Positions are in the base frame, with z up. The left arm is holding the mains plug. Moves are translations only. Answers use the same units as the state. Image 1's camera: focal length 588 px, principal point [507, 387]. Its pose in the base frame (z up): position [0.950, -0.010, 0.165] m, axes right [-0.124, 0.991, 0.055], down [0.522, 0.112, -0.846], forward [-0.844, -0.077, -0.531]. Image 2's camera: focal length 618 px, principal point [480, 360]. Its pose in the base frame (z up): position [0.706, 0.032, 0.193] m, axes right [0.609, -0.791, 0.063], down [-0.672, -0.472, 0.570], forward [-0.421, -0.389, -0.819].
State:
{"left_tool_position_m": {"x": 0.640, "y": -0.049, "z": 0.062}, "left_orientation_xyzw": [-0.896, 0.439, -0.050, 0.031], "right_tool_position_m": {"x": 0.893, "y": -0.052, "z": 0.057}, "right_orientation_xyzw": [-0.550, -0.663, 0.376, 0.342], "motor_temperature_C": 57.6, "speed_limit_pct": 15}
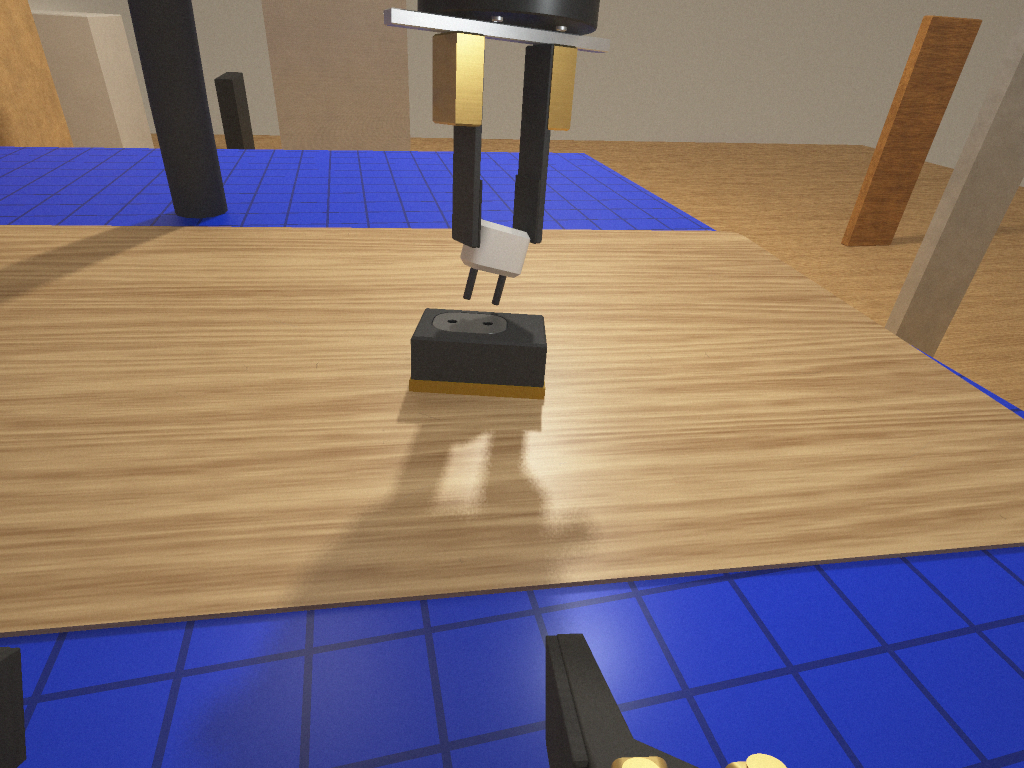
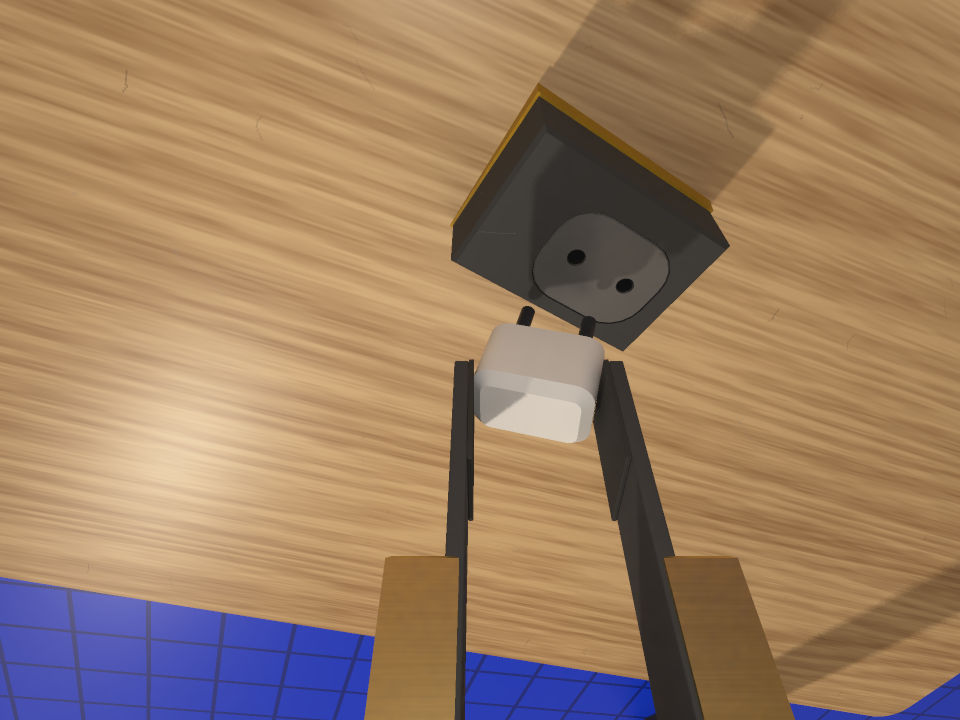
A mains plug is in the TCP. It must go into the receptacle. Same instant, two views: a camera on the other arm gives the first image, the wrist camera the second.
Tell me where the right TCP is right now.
{"x": 0.893, "y": -0.052, "z": 0.057}
